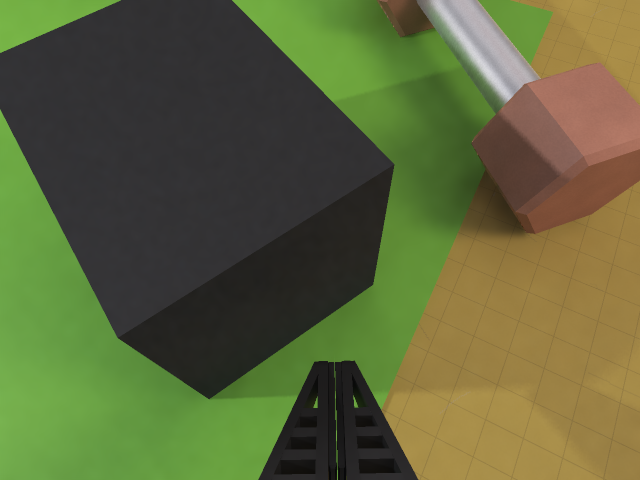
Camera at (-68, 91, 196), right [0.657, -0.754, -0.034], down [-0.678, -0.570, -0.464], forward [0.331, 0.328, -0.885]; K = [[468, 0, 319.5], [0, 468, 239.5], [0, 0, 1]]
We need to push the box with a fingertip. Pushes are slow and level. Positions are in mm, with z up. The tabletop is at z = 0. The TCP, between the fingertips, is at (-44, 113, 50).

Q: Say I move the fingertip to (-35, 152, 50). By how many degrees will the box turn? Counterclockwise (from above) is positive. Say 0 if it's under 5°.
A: 0

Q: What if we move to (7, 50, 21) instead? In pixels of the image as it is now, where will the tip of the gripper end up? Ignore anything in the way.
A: (562, 392)

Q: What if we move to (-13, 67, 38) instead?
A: (507, 397)

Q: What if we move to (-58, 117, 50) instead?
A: (294, 394)

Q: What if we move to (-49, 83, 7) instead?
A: (388, 459)

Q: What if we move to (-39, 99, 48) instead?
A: (378, 386)

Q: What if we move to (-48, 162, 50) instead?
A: (214, 280)
